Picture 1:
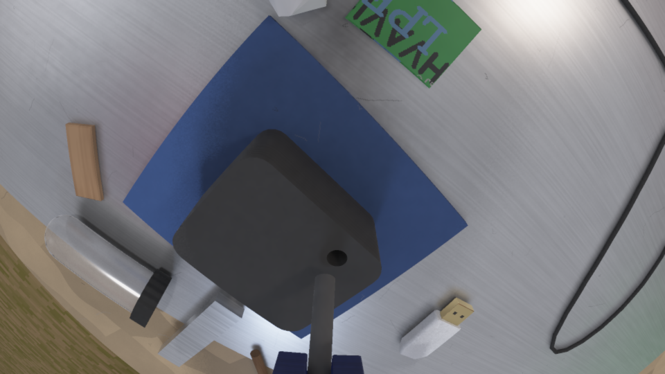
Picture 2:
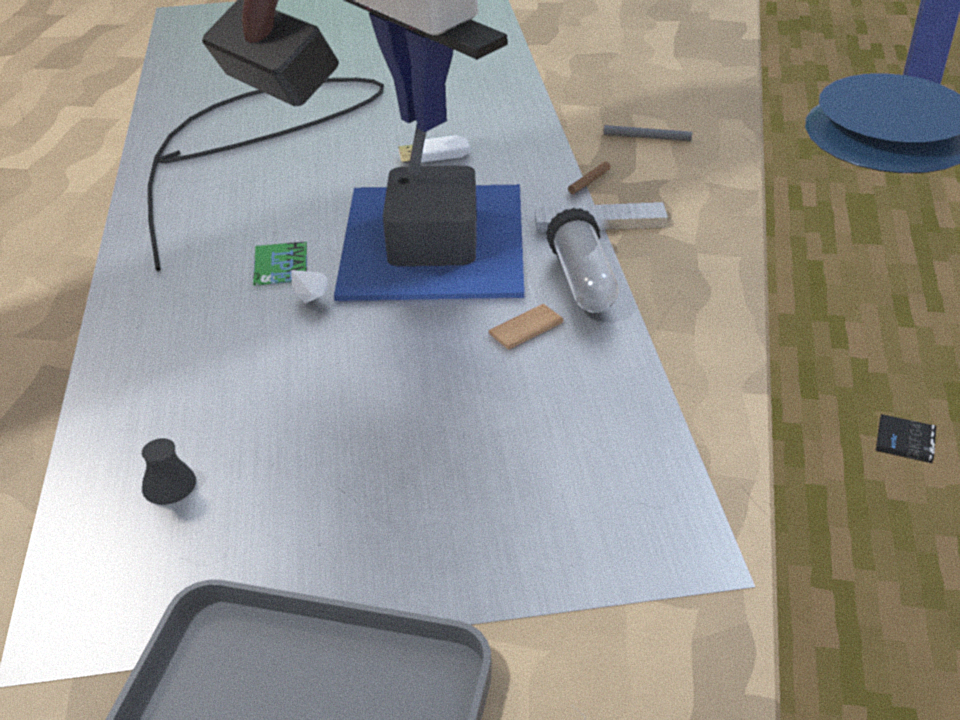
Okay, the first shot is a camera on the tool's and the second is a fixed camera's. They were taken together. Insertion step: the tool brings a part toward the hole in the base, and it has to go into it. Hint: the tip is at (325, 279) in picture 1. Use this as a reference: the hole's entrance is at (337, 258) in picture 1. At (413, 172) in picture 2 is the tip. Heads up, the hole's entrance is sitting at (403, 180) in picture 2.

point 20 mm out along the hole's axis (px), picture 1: (336, 303)
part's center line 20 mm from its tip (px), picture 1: (321, 339)
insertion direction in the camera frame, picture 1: [0.02, -0.43, 0.90]
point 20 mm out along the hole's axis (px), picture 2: (400, 148)
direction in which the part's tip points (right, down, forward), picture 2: [-0.21, 0.86, 0.46]
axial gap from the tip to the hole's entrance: 4.8 mm
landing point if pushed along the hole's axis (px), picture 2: (413, 180)
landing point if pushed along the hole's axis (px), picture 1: (325, 269)
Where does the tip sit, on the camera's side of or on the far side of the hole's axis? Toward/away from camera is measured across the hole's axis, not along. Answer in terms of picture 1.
far side
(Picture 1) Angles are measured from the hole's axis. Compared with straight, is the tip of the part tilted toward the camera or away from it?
The tip is tilted 17.9° toward the camera.
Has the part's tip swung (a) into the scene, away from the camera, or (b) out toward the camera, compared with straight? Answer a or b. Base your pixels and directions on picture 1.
b
